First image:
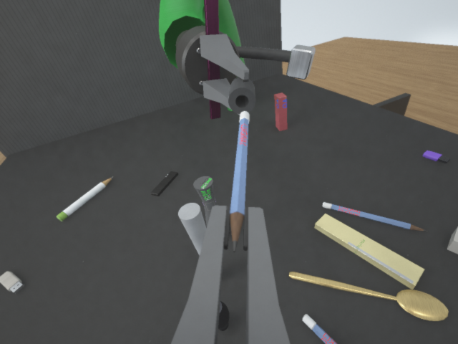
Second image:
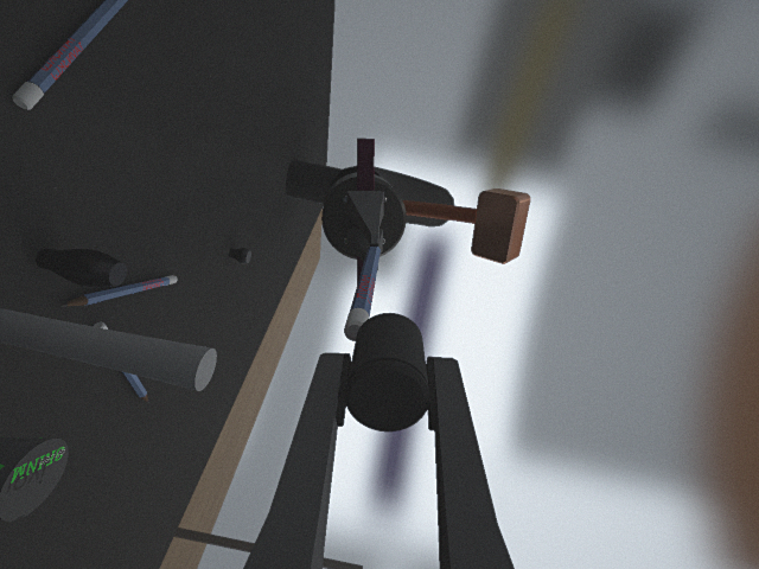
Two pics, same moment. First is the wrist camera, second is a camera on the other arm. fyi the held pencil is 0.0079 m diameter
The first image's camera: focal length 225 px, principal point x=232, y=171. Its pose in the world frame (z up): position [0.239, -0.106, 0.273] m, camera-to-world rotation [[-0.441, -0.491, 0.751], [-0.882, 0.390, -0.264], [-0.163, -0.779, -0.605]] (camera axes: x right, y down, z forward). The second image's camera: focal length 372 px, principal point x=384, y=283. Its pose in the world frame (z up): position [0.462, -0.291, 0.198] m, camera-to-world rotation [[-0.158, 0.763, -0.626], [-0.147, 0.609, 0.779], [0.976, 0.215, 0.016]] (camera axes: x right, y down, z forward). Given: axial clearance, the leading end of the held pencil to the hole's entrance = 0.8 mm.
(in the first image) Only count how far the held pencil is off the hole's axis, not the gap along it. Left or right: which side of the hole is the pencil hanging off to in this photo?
right
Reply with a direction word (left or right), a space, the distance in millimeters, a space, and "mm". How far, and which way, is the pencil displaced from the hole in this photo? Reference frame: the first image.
right 2 mm
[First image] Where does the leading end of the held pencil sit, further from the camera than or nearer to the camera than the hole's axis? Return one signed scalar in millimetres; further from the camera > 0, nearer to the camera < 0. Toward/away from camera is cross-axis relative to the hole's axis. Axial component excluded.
12
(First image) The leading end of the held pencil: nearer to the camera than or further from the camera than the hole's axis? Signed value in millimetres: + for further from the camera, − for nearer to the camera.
12
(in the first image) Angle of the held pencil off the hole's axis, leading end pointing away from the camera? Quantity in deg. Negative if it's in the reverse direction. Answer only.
0
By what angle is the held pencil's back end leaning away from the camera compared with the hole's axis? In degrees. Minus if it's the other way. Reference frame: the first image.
0
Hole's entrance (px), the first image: x=242, y=101
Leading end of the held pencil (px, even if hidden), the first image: x=244, y=115
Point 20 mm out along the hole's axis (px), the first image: x=241, y=112
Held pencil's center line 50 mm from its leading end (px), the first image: x=242, y=148
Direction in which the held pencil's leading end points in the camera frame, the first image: [0.08, -0.64, 0.76]
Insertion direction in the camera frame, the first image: [0.04, -0.65, 0.76]
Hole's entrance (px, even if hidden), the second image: x=389, y=342
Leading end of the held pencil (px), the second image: x=355, y=332
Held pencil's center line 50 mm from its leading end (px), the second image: x=366, y=281
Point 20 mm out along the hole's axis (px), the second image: x=390, y=315
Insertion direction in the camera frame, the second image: [-0.03, 0.37, -0.93]
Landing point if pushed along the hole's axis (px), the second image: x=354, y=333
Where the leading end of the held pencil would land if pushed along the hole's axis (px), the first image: x=244, y=114
